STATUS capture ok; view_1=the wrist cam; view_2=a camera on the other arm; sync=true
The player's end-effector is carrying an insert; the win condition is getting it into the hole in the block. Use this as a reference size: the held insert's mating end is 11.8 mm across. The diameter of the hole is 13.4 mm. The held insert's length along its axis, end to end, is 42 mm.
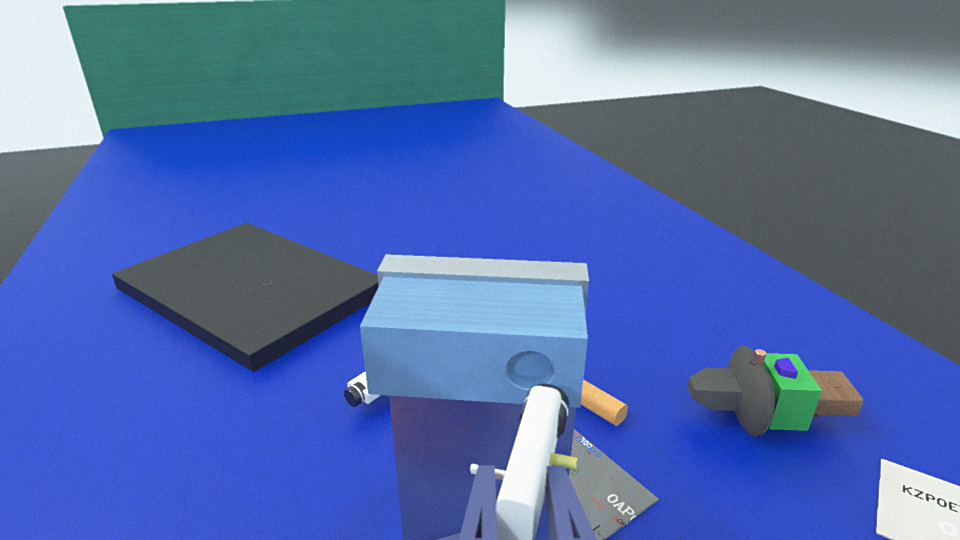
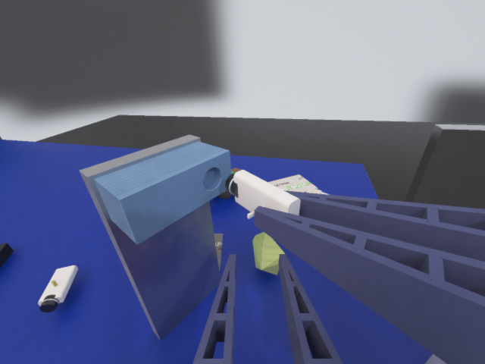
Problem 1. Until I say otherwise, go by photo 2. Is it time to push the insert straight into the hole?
Not yet. Swing the insert's rear end 6.8° up in the image and 7.5° farther from the camera, pivoting on its tip. Move the insert 2.8 mm down in the image and 4.4 mm closer to the camera. Then guide it straight in.
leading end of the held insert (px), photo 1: [548, 400]
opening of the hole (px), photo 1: [529, 371]
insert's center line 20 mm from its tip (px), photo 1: [533, 454]
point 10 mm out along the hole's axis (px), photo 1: [529, 394]
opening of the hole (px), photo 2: [212, 179]
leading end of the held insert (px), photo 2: [233, 182]
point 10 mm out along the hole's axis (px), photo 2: [225, 184]
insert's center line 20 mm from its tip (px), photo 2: [258, 197]
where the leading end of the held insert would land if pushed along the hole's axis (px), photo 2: [219, 176]
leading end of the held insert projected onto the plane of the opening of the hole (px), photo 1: [547, 373]
